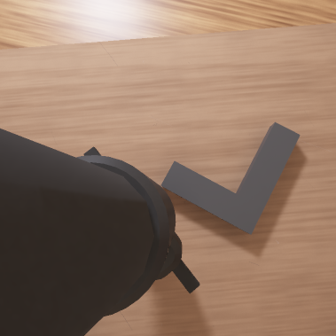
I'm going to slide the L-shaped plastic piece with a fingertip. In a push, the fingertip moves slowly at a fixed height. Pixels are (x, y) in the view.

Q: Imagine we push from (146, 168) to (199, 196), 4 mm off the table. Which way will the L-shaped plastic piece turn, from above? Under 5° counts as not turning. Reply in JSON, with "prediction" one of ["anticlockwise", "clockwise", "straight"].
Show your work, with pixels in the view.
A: In the view, it goes mostly right.
The center of mass is at (236, 182).
The push's line passes below the center of mass.
Pushing right, below the center of mass, turns it counterclockwise.
Answer: {"prediction": "anticlockwise"}
